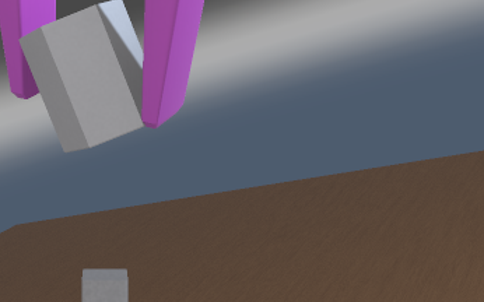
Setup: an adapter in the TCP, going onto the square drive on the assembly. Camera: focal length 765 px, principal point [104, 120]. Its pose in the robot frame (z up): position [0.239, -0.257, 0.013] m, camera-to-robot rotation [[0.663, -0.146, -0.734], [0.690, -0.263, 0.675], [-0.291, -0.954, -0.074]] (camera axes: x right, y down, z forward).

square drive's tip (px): [104, 274]
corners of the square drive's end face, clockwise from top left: [83, 268], [126, 268], [128, 280], [81, 280]
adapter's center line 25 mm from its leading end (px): [70, 20]
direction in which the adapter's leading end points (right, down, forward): [0.37, 0.93, 0.07]
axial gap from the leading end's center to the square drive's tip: 30.1 mm
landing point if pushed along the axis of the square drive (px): [115, 275]
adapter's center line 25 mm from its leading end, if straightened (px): [115, 12]
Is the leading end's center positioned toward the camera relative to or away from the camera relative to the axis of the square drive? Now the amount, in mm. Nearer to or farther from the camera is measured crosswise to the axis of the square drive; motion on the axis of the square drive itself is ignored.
toward, 1.2 mm
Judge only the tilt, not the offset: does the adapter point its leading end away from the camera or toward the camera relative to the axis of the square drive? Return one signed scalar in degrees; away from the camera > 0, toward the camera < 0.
1.5
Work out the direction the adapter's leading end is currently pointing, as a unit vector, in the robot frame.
[0.06, 0.06, -1.00]
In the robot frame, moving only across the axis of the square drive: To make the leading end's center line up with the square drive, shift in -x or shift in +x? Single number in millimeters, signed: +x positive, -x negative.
-2.4
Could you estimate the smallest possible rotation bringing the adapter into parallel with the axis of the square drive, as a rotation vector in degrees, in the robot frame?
[-17, 14, 0]
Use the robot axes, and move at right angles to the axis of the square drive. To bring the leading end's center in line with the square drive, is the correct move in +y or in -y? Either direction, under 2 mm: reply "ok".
ok
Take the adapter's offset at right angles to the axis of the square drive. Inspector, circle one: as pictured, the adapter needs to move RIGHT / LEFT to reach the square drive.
Left
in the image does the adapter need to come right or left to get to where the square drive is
left
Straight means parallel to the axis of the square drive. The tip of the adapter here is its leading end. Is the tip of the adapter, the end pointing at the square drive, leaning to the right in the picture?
Yes
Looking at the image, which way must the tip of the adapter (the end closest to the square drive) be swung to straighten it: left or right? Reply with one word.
left
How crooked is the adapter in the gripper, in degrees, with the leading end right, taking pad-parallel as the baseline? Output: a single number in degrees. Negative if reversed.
28.4
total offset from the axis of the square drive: 2.5 mm
